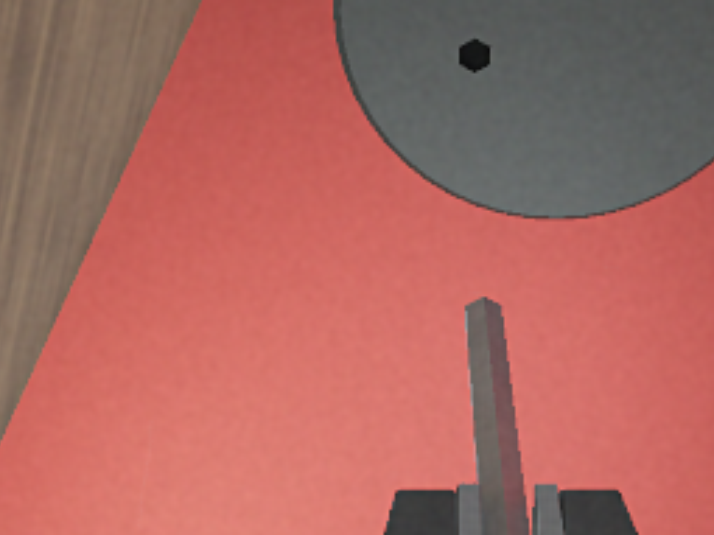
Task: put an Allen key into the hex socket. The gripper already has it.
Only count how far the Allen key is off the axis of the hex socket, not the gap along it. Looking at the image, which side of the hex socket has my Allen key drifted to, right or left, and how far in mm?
Left, 0.7 mm
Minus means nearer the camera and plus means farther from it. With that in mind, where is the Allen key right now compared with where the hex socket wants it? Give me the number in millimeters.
+6.1 mm
